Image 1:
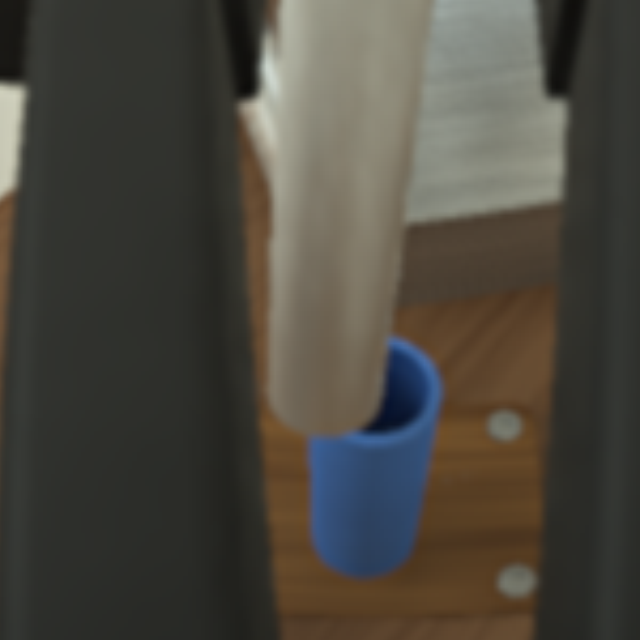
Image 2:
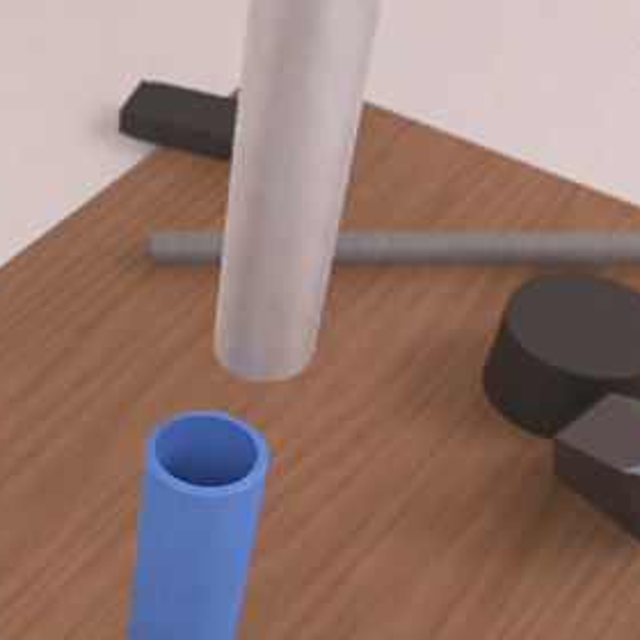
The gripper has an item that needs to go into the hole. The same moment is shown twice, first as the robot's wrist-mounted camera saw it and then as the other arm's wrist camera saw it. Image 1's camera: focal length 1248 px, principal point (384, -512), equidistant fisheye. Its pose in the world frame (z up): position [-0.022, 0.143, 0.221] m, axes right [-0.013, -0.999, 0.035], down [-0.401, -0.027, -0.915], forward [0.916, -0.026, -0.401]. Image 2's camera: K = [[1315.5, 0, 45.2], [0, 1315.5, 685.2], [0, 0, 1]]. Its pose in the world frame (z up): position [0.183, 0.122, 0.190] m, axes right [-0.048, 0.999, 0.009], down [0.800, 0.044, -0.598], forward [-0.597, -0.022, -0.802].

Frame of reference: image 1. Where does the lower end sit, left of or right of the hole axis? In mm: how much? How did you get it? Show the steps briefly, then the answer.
Lower end at (324, 393), hole at (375, 388)
Gap along the axis ≈ 12.8 mm
Pushed straight in, it lands at (324, 432)
Its miss has a component of 49.0 px left
Scale that way ≈ 8.08 px/mm
Offset = 49.0 / 8.08 = 6.1 mm
Final answer: 6.1 mm left
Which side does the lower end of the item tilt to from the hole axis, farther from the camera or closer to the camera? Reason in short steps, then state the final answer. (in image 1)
If it were straight, the item would be seen about 25° from end-on
It's seen about 33° from end-on
Its rear end leans 33 - 25 = 8° farther from the camera, so its lower end points closer to the camera
Final answer: Closer
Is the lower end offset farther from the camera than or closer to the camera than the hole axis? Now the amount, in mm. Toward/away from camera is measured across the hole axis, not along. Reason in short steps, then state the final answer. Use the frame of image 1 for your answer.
Image 1: lower end at (324, 393), hole at (375, 388)
Image 2: lower end at (263, 344), hole at (206, 450)
Let g be the gap along the axis, d the offset away from image 1's camera, and s the offset to the right in image 1
s ≈ -6.1 mm
In image 1 it looks -1.0 mm out along the axis: 0.42 g + 0.91 d + 0.04 s = -1.0
In image 2 it looks 14.4 mm out along the axis: 0.74 g - 0.68 d - 0.06 s = 14.4
Solving: g = 12.8 mm, d = -6.7 mm
Final answer: 6.7 mm closer
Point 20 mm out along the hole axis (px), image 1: (380, 319)
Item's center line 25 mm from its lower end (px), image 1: (334, 270)
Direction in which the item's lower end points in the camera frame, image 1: [-0.07, 0.96, 0.27]
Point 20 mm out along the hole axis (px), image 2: (223, 330)
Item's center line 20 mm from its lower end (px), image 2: (281, 222)
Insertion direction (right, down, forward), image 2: [-0.01, 0.60, 0.80]
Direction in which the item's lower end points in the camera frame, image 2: [0.04, 0.49, 0.87]
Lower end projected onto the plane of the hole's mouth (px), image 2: (250, 418)
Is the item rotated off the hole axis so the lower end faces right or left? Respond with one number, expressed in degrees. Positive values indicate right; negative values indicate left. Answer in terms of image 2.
+1
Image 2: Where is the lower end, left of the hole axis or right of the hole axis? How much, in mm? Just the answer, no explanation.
5.3 mm right
